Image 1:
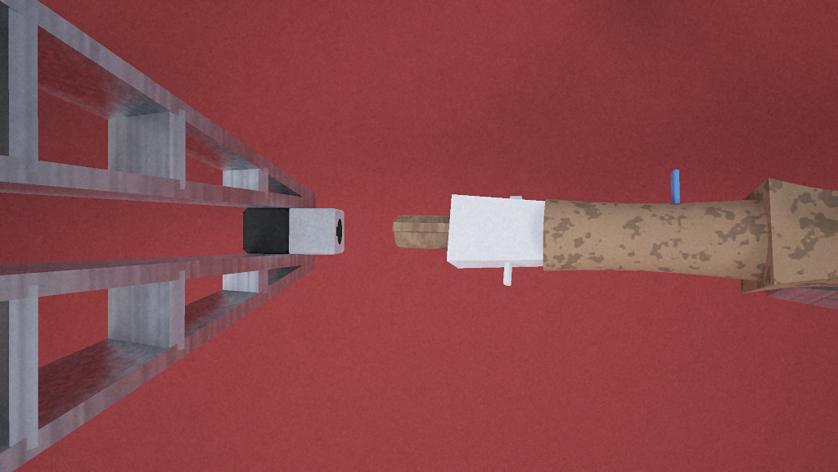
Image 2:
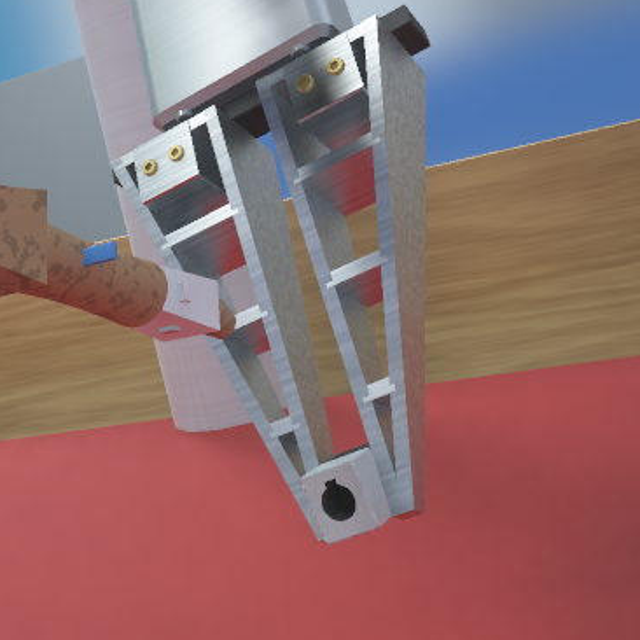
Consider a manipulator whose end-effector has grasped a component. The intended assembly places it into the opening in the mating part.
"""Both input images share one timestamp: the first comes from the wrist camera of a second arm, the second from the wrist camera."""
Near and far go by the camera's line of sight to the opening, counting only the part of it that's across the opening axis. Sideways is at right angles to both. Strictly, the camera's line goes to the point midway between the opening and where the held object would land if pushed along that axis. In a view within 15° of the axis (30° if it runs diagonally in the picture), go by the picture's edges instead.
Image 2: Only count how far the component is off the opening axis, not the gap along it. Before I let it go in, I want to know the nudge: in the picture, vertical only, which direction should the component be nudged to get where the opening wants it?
Down
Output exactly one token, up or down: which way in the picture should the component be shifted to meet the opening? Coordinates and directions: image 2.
down
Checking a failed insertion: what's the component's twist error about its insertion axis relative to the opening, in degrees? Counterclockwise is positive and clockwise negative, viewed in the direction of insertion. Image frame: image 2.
-12°
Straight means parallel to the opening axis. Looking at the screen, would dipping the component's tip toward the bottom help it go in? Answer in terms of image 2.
No
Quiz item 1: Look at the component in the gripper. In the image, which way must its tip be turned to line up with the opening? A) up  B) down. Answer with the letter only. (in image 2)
A
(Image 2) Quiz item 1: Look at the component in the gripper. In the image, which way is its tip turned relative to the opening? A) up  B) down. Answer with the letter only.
B
